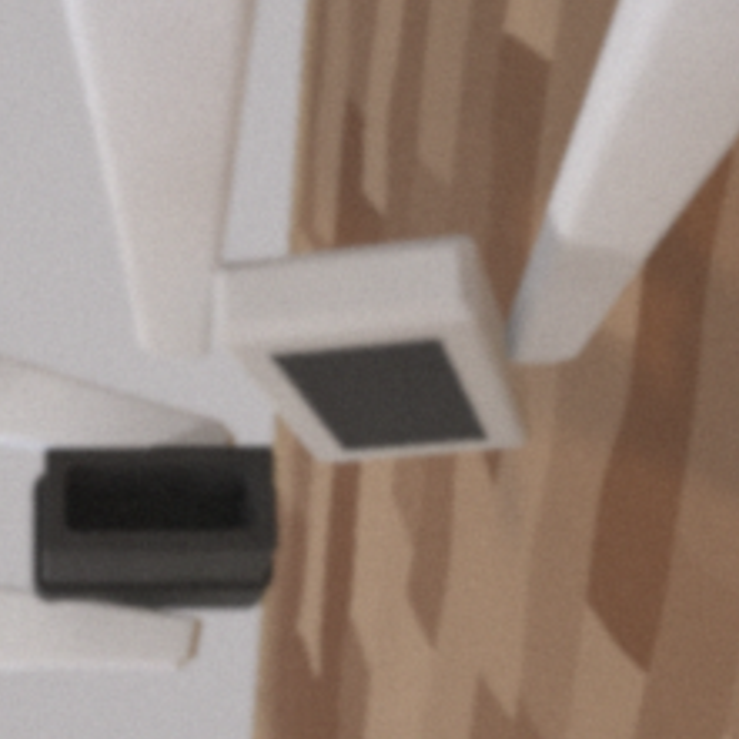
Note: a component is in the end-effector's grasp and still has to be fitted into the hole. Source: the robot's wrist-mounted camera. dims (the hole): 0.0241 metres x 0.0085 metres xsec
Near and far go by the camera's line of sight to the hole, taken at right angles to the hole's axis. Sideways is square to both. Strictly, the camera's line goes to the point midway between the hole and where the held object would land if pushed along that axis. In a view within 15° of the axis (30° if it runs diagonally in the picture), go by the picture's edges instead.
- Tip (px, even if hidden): [421, 423]
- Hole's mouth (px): [160, 497]
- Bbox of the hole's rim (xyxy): [63, 463, 258, 532]
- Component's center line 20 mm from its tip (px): [389, 369]
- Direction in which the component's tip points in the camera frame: [0.29, 0.35, 0.89]
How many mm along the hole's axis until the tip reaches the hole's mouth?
Unclear when looking along the axis: roughly 13 to 36 mm. A side view would help.
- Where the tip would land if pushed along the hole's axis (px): [374, 491]
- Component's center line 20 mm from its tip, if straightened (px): [461, 365]
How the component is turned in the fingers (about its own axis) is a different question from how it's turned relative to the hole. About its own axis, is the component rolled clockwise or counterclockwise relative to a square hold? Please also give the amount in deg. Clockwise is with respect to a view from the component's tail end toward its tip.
0°
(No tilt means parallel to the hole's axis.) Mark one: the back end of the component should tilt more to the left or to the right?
right
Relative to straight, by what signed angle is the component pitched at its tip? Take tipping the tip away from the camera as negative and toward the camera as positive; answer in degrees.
-10°
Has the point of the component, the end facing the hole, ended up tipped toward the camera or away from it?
Away from it
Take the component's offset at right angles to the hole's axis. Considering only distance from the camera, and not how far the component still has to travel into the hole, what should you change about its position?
Move it closer to the camera
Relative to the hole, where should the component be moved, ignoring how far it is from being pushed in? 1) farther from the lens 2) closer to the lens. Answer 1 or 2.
2
